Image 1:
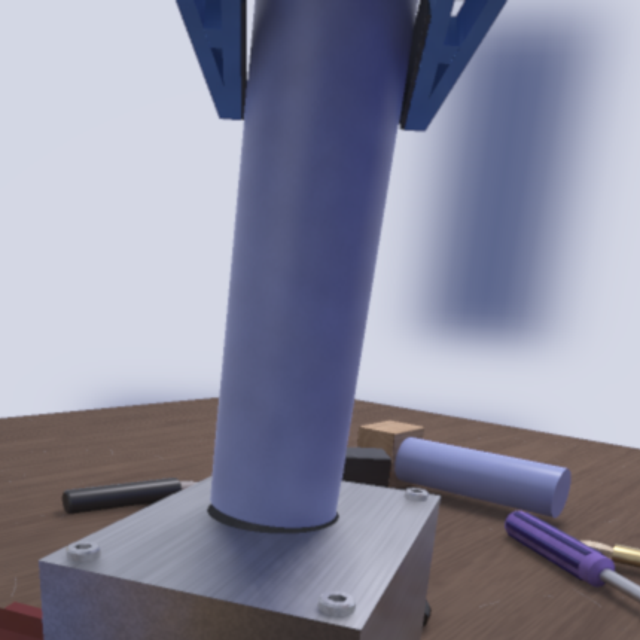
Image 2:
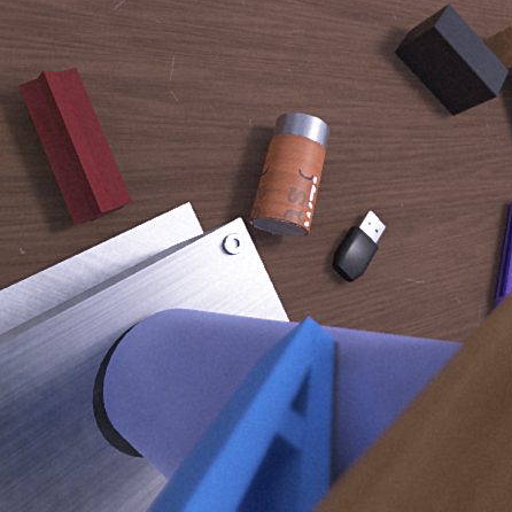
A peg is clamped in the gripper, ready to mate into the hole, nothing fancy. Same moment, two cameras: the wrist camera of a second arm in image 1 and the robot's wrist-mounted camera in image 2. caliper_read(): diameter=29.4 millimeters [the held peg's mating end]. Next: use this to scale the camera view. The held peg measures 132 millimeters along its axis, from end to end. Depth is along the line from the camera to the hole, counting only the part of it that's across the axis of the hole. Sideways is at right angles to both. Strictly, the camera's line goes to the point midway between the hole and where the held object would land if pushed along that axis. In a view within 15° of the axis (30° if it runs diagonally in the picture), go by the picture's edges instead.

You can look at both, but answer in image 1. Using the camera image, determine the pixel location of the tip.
(273, 504)
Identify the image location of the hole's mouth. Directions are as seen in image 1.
(273, 511)
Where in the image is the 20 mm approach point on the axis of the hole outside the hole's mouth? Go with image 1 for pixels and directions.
(278, 425)
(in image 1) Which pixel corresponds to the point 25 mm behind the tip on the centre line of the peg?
(286, 396)
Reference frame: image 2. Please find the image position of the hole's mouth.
(162, 381)
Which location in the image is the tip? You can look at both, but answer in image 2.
(170, 374)
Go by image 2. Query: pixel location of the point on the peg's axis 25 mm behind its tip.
(209, 391)
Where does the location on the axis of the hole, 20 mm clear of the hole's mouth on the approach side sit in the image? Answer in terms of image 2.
(189, 389)
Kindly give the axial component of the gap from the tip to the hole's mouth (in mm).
1.2 mm
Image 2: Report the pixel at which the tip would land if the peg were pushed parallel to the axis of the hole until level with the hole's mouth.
(168, 373)
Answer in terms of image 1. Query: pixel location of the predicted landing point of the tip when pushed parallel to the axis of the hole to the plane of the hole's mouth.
(273, 509)
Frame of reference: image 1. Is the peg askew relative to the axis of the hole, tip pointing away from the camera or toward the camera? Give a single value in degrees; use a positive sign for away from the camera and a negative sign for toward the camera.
2
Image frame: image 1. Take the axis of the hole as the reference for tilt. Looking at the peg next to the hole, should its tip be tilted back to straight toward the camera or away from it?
Its tip should be tilted back toward the camera.
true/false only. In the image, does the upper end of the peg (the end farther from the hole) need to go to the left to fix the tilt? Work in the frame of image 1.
true
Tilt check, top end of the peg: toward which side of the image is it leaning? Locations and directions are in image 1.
Right
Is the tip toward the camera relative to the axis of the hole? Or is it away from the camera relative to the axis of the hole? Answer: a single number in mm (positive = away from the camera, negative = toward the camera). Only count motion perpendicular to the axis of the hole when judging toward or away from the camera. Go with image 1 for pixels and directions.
2.0
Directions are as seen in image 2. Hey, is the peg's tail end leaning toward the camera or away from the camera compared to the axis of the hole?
away
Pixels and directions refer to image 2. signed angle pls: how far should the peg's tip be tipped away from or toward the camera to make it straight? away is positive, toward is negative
+3°
